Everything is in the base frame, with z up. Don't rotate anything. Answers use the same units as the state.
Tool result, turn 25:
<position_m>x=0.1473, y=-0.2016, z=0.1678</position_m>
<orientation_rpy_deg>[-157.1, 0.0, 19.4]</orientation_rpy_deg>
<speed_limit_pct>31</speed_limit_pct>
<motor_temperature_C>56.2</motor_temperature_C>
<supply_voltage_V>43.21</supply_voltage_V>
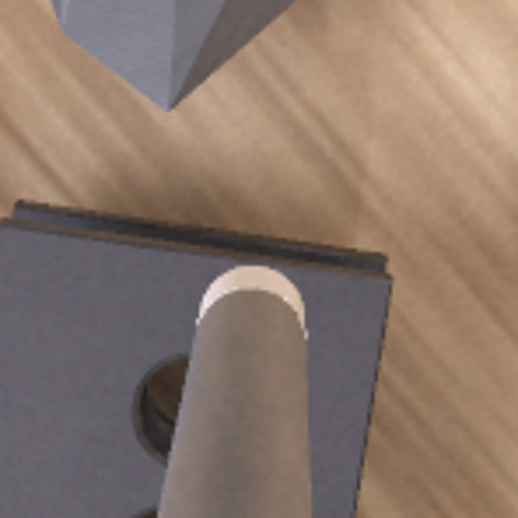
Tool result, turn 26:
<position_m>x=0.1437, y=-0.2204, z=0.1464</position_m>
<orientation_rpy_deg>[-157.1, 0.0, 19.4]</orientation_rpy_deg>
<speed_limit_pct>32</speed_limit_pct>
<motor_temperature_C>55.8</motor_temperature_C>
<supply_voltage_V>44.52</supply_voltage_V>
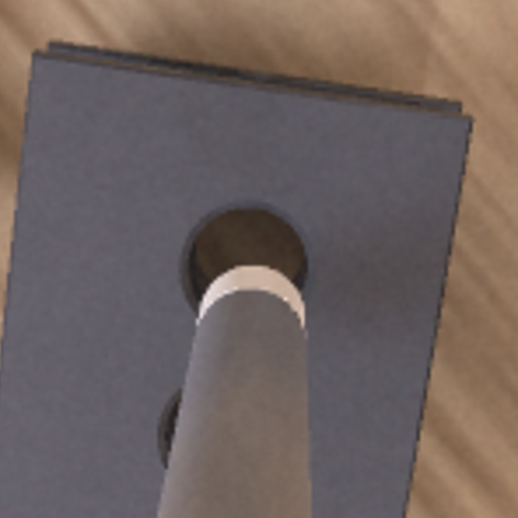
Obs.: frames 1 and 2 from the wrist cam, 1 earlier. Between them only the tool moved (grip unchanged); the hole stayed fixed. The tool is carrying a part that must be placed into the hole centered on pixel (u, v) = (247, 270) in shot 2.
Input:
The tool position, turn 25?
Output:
x=0.1473, y=-0.2016, z=0.1678
